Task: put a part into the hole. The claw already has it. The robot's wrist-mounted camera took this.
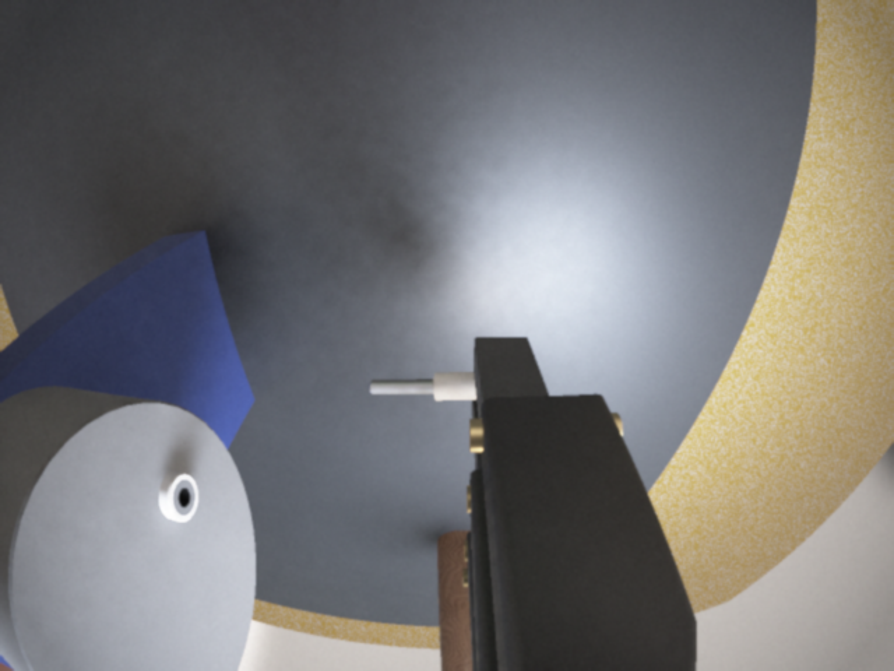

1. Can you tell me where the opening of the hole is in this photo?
[184, 497]

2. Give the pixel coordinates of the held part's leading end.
[370, 387]

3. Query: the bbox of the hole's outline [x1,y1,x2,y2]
[178, 487, 190, 507]

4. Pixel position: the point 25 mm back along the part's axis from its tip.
[462, 385]

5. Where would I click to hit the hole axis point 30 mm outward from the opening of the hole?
[302, 519]

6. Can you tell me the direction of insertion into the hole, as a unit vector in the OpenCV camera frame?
[-1.00, 0.00, -0.02]

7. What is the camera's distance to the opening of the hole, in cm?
9.3 cm

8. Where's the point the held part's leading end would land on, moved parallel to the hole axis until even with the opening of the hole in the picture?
[252, 383]

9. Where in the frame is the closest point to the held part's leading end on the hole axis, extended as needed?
[336, 523]

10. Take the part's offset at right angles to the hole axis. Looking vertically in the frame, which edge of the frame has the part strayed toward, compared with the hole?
The top edge

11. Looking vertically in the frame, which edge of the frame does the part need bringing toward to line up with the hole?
The bottom edge

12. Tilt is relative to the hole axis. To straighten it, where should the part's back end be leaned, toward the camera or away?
It should be leaned away from the camera.

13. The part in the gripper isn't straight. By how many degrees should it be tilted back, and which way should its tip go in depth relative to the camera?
7°, tip toward the camera

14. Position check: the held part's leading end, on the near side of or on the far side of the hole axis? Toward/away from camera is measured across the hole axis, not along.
far side
